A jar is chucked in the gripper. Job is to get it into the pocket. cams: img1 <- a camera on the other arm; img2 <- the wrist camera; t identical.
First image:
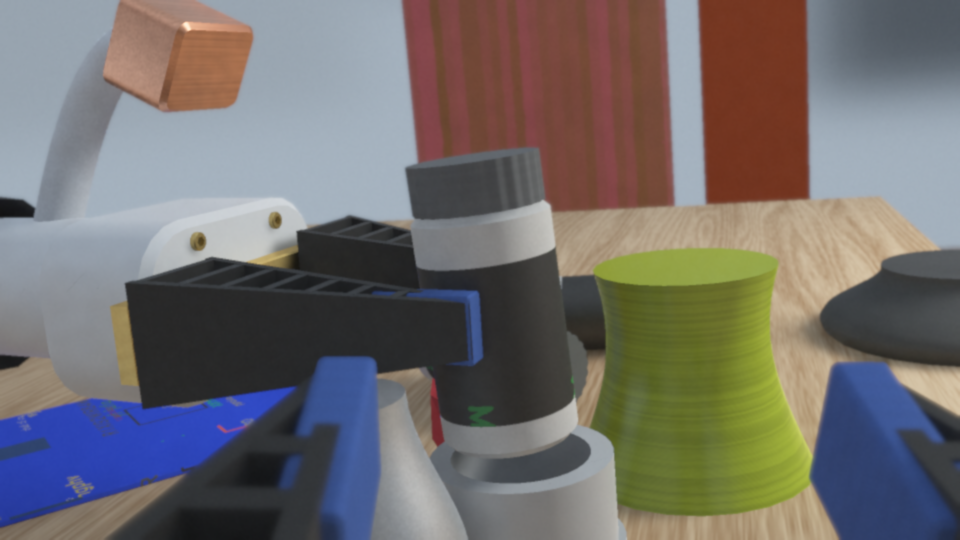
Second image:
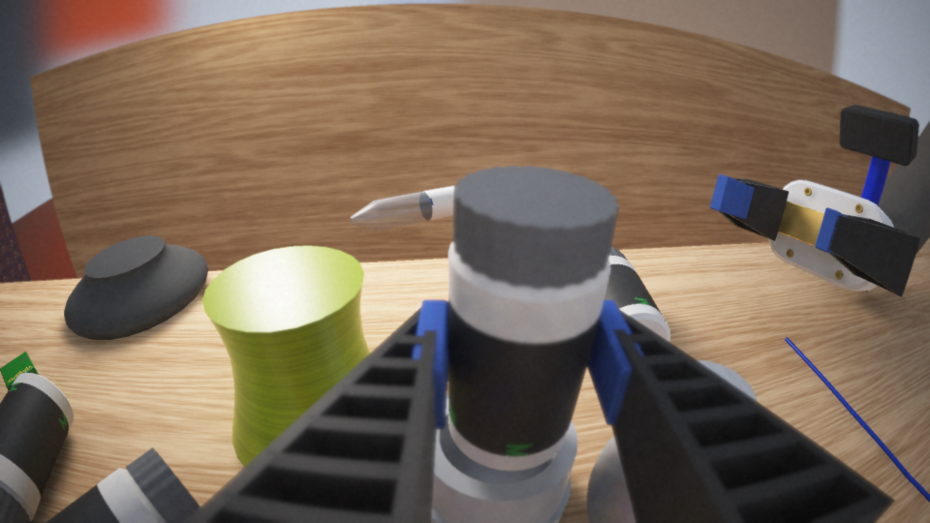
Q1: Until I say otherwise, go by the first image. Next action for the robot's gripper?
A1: Swing the jar's upper end 3° to the right, pivoting on its leading end. Shift the jar 1.8 mm to the right and 1.4 mm away from the viewer. Then guide it straight in.
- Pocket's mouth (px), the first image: (520, 453)
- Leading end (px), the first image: (511, 434)
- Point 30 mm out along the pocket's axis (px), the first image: (511, 341)
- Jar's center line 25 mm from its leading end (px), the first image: (498, 340)
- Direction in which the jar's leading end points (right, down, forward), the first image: [0.14, 0.97, 0.19]
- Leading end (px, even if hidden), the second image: (507, 425)
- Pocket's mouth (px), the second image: (499, 435)
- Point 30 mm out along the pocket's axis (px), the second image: (507, 359)
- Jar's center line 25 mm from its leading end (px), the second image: (516, 363)
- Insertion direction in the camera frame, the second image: [-0.01, 0.89, 0.46]
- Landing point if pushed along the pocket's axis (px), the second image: (506, 438)
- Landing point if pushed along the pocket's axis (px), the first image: (513, 456)

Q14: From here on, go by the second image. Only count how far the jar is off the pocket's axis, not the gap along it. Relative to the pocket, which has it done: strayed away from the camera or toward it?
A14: toward

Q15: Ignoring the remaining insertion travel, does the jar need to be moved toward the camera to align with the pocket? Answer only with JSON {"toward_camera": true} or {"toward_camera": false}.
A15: {"toward_camera": false}
